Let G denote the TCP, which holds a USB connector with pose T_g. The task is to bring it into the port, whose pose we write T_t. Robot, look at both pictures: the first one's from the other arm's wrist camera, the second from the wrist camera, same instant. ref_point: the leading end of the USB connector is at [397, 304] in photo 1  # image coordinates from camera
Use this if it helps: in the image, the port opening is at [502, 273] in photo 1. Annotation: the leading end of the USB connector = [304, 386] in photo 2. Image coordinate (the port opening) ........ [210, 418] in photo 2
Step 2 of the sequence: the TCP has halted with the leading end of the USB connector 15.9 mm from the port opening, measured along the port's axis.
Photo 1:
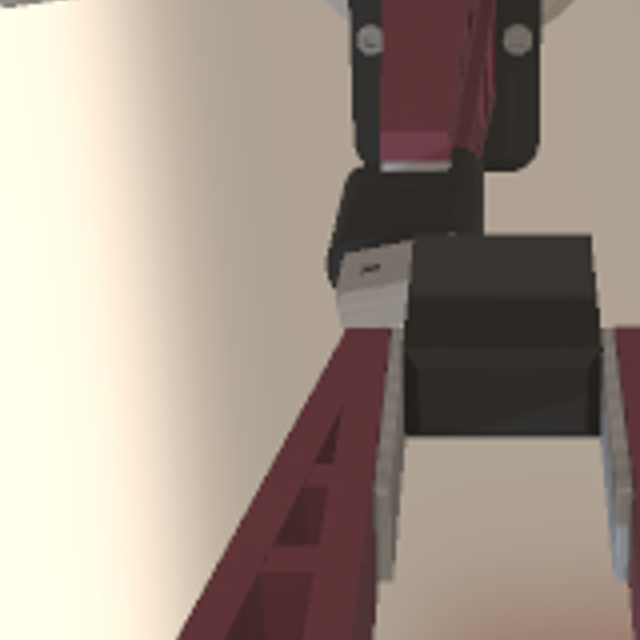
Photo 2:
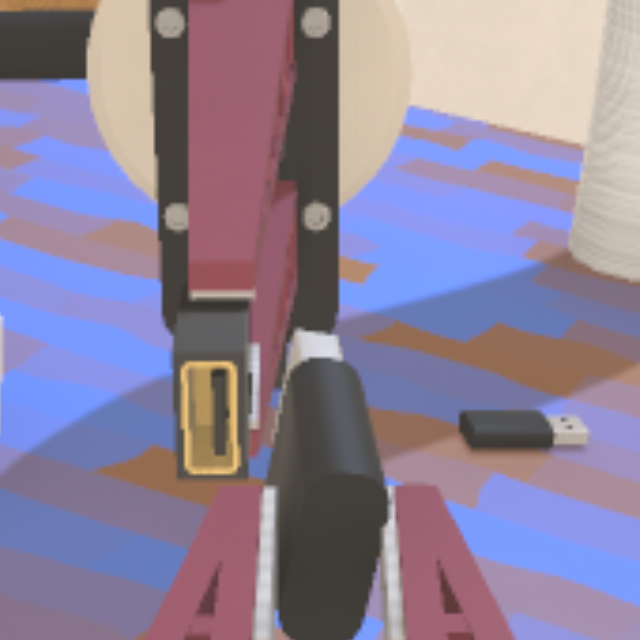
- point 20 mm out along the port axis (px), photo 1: [501, 189]
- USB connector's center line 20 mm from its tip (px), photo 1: [407, 236]
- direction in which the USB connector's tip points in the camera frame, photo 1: [-0.02, 0.42, -0.91]
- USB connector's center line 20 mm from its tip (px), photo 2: [318, 471]
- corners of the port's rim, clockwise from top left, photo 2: [186, 367], [230, 367], [233, 468], [190, 468]
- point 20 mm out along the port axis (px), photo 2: [202, 497]
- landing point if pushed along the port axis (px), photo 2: [303, 330]
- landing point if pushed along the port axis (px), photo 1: [389, 378]
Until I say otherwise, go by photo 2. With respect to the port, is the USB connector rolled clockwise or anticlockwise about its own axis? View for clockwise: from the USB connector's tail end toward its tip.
clockwise
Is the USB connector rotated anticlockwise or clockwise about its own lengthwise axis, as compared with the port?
clockwise
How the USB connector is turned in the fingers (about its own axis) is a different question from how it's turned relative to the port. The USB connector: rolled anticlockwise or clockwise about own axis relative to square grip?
clockwise
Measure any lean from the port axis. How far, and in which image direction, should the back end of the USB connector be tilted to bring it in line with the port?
3° to the left
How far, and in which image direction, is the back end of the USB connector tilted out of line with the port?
3° to the right
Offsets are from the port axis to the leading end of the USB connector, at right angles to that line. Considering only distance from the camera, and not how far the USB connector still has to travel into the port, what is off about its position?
It is too close to the camera
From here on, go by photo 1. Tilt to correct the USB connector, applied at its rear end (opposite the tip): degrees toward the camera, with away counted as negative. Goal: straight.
3°
